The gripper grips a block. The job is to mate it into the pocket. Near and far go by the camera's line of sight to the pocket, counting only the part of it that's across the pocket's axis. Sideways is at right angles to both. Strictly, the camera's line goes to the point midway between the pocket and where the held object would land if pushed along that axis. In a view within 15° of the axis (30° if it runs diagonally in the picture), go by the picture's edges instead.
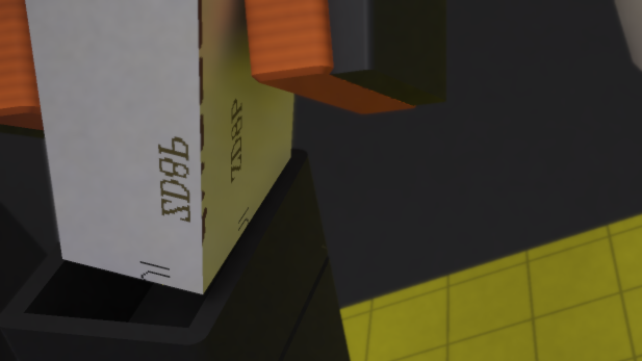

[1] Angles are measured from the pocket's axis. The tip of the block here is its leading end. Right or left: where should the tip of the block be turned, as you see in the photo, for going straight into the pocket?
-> right
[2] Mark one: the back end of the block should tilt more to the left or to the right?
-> left
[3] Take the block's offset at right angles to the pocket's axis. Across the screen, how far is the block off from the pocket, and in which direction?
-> 2.5 mm to the right
